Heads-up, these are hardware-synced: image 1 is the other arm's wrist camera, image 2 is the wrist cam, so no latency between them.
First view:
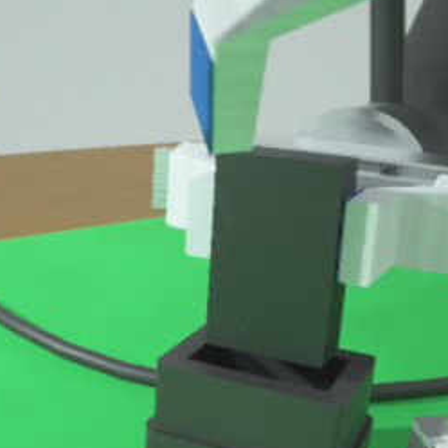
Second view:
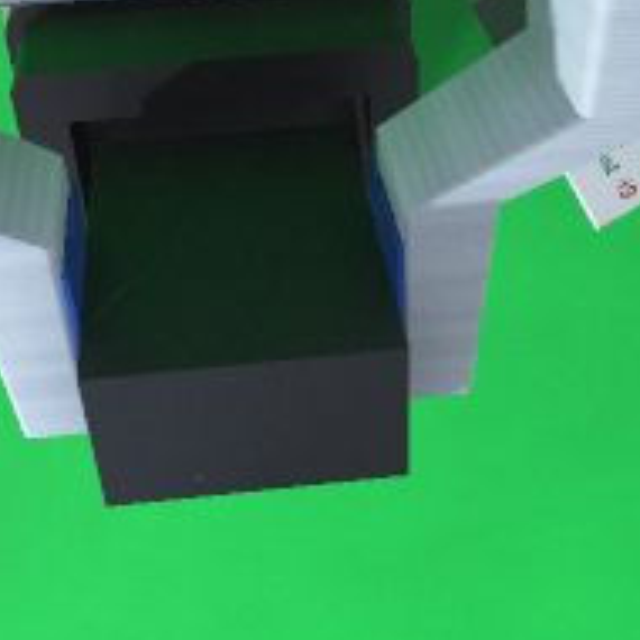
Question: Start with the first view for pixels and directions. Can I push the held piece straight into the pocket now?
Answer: Yes. It's lined up and straight, so slide it straight in.
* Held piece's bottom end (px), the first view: (272, 345)
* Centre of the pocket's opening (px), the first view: (270, 359)
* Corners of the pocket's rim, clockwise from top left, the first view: (185, 358), (220, 331), (350, 359), (328, 391)
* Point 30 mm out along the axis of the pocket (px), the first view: (280, 245)
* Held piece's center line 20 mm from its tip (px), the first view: (279, 269)
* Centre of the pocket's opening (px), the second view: (229, 191)
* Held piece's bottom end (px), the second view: (227, 192)
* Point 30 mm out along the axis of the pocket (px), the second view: (243, 318)
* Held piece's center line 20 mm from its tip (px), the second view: (235, 275)
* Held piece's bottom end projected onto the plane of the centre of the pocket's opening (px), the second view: (225, 180)
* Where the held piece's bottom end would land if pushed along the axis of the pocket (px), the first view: (271, 357)
